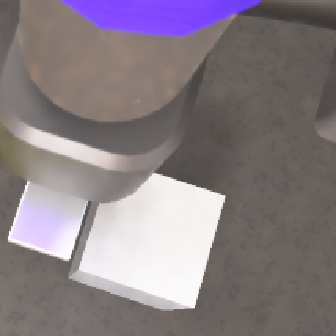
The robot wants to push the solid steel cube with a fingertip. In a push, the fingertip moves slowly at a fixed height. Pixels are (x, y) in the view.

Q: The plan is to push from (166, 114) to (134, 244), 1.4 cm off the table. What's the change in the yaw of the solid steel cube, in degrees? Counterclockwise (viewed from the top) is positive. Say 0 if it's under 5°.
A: 0
